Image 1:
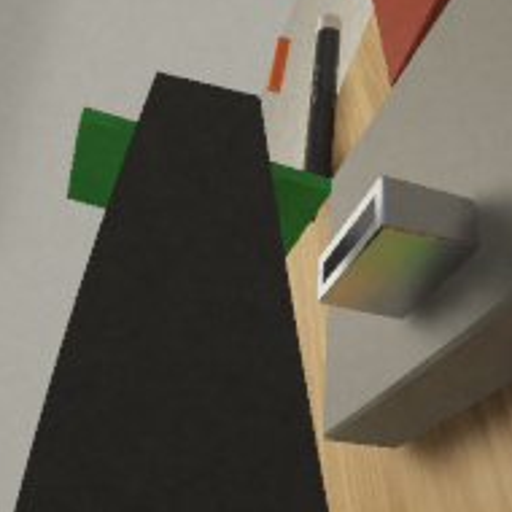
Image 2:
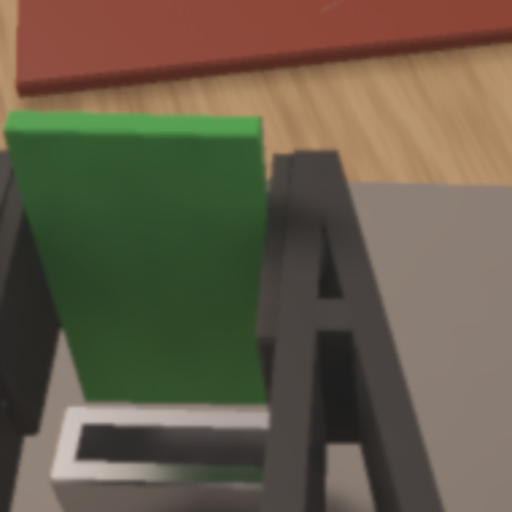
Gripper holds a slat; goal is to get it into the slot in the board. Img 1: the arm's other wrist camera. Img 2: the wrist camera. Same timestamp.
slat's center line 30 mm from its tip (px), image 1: [110, 165]

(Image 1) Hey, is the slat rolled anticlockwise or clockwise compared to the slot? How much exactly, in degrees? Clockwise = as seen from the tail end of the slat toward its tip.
anticlockwise, 1.3°

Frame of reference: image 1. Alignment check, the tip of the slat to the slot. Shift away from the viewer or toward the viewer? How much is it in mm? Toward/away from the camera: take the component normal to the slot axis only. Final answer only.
toward, 0.1 mm
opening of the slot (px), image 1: [347, 243]
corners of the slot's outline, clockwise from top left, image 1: [375, 193], [375, 219], [322, 286], [322, 262]
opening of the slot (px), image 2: [182, 445]
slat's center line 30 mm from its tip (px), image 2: [143, 174]
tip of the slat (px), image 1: [308, 221]
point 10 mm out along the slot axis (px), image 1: [284, 228]
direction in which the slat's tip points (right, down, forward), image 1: [0.93, 0.27, 0.26]
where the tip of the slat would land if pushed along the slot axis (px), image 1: [349, 231]
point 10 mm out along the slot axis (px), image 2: [168, 390]
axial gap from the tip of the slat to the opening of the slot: 6.7 mm
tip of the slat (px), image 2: [185, 395]
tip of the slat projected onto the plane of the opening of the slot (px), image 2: [194, 431]
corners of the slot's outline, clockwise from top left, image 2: [81, 422], [288, 428], [284, 467], [73, 461]
